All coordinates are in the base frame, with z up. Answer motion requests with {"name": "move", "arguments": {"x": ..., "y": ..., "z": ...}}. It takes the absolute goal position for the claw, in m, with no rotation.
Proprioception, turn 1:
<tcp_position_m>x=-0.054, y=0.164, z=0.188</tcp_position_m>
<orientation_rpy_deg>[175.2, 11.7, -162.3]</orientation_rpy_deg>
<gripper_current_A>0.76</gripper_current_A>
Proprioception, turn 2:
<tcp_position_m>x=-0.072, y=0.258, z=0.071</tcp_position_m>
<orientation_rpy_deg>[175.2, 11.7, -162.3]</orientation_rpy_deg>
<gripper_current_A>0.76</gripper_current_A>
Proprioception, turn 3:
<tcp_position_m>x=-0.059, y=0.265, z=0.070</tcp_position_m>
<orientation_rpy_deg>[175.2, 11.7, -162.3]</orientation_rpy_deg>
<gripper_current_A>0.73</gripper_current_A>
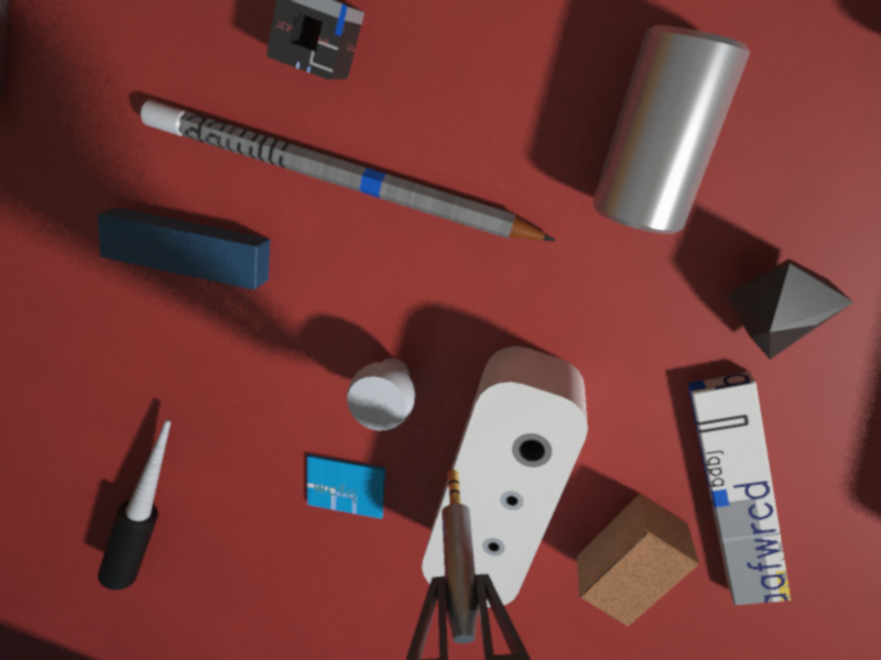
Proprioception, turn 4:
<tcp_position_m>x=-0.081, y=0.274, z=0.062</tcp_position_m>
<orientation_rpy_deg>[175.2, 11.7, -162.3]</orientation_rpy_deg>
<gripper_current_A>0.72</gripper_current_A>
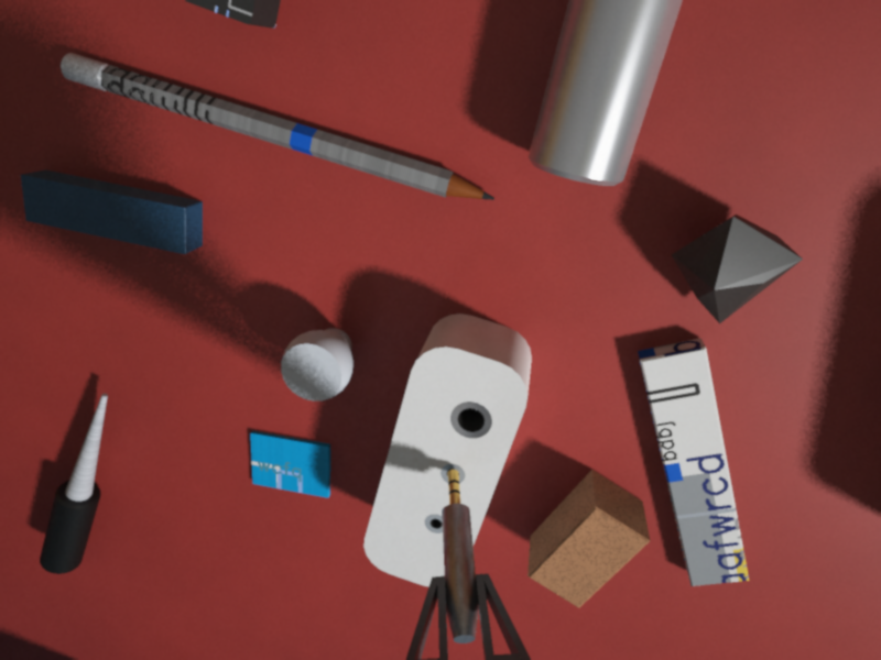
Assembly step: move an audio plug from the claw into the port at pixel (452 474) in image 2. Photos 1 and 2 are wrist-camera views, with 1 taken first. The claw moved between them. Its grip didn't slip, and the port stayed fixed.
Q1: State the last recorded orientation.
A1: [175.2, 11.7, -162.3]
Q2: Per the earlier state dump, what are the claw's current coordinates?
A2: x=-0.081, y=0.274, z=0.062
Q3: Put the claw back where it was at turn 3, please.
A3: {"name": "move", "arguments": {"x": -0.059, "y": 0.265, "z": 0.070}}
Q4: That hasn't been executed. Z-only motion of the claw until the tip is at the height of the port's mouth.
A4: {"name": "move", "arguments": {"x": -0.081, "y": 0.274, "z": 0.060}}
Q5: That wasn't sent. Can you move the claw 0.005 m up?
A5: {"name": "move", "arguments": {"x": -0.081, "y": 0.274, "z": 0.067}}
